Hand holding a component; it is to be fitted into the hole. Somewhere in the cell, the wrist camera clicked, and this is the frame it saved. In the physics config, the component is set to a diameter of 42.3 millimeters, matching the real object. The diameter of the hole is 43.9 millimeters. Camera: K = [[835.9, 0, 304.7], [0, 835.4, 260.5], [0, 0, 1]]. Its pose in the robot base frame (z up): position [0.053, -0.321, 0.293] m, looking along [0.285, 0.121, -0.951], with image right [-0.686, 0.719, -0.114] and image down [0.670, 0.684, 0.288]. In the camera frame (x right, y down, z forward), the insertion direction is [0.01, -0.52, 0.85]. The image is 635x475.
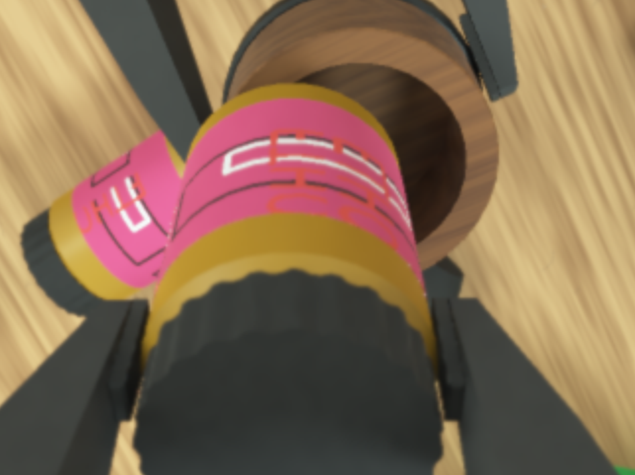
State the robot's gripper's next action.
Swing the component's rear end 3 degrees towards the camera, pivoting on its leading end. Move the component 12.9 mm right and 0.9 mm towards the camera. Then push it straight in.
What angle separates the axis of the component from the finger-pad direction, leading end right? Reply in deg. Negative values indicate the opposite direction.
-1
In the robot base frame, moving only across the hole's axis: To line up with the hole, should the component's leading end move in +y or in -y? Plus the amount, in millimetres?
+y, 8.5 mm
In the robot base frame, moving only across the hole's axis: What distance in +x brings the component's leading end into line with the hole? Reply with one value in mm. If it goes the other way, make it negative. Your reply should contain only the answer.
-9.6
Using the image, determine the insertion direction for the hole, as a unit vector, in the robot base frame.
[-0.12, -0.25, -0.96]
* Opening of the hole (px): (356, 169)
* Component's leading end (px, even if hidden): (292, 179)
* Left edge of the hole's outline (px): (247, 171)
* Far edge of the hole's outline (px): (355, 262)
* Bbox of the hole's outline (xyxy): [248, 63, 466, 261]
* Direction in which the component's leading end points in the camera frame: [-0.01, -0.57, 0.82]
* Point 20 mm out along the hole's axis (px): (360, 217)
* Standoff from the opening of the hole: 2.3 mm
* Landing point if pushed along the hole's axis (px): (292, 174)
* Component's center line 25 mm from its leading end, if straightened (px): (288, 242)
